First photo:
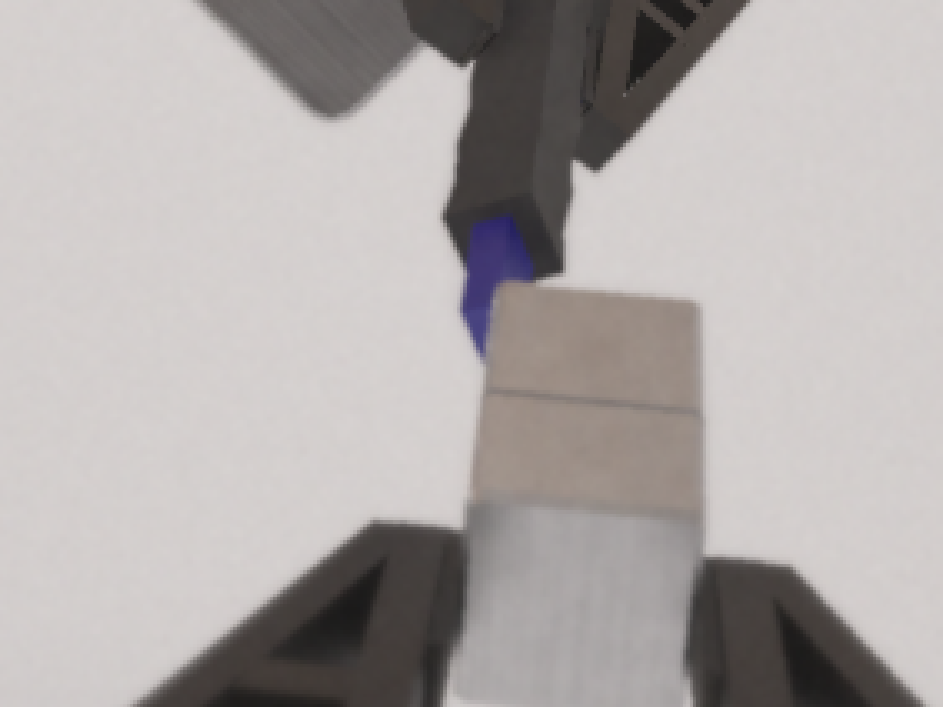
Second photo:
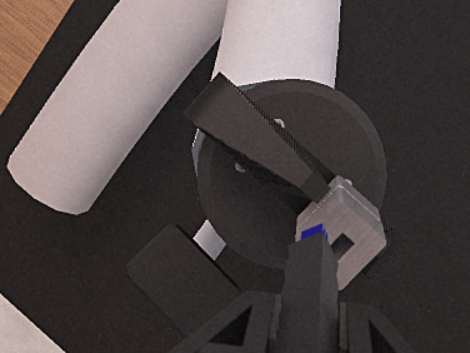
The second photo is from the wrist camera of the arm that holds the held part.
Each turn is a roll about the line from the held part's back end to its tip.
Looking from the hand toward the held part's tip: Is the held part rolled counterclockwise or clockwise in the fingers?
counterclockwise
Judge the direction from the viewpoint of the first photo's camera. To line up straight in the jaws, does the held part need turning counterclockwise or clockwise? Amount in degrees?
counterclockwise, 30 deg
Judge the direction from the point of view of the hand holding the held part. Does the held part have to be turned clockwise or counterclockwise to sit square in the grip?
clockwise
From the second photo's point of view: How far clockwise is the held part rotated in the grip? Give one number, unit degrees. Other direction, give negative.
-30
